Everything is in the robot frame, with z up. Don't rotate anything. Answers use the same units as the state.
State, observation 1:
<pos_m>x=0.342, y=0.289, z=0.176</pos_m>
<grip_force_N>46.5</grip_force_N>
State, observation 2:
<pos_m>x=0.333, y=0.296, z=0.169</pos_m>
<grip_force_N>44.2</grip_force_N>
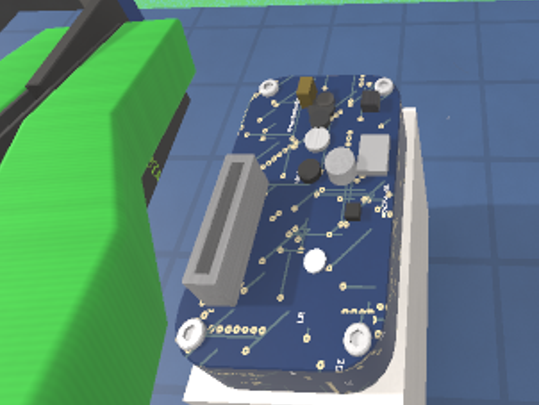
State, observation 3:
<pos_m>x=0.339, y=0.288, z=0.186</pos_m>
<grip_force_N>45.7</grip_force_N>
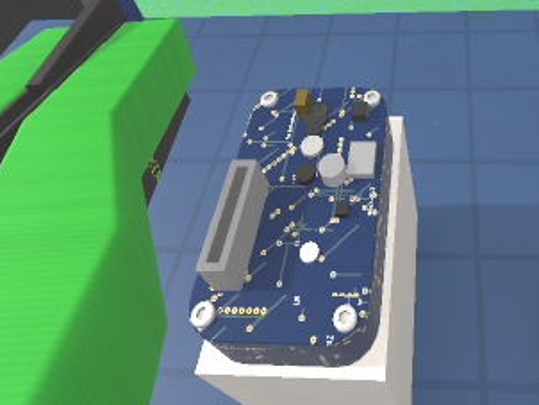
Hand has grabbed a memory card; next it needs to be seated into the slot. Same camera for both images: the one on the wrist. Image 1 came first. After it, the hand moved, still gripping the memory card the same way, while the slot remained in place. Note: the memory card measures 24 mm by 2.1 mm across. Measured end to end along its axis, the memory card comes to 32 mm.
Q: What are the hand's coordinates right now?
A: x=0.339, y=0.288, z=0.186
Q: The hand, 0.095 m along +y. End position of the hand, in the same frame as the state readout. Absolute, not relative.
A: x=0.339, y=0.383, z=0.186
